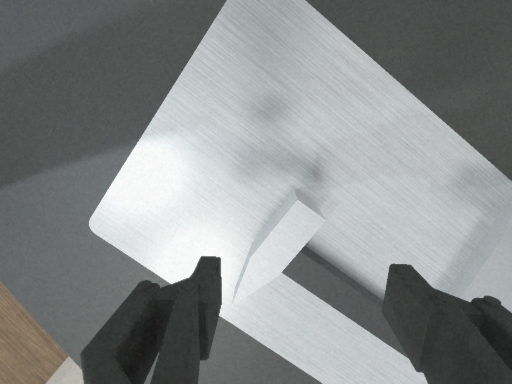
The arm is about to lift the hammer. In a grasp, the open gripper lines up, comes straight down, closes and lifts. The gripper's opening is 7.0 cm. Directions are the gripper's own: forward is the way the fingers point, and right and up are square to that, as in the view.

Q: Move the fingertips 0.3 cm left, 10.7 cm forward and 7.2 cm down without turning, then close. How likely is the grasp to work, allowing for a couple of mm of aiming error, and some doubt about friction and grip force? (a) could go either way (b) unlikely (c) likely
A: b
